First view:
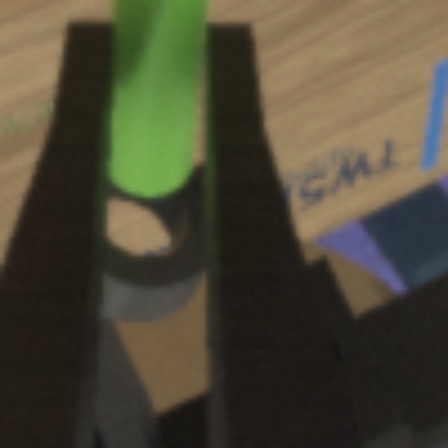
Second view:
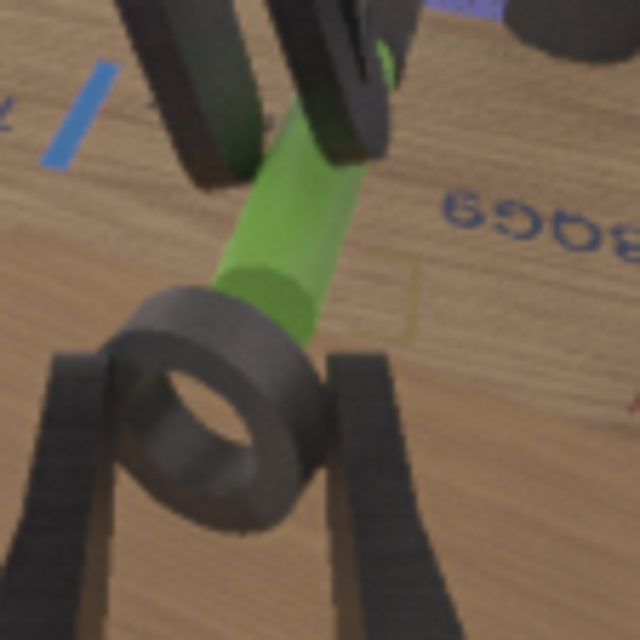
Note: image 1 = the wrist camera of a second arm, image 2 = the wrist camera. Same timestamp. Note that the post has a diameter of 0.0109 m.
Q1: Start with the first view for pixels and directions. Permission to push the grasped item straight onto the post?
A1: Not yet. Tilt the grasped item's rear end 15° right and 5° away from the camera, pivoting on its leading end. Then push it straight on.
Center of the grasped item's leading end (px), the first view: [140, 209]
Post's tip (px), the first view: [148, 156]
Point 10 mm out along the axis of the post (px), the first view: [144, 207]
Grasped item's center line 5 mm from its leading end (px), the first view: [128, 234]
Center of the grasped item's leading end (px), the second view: [229, 385]
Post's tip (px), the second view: [261, 311]
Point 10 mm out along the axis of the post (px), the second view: [235, 382]
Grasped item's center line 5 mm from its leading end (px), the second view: [200, 421]
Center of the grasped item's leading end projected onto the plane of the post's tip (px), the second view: [256, 312]
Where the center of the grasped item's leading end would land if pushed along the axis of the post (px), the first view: [144, 156]
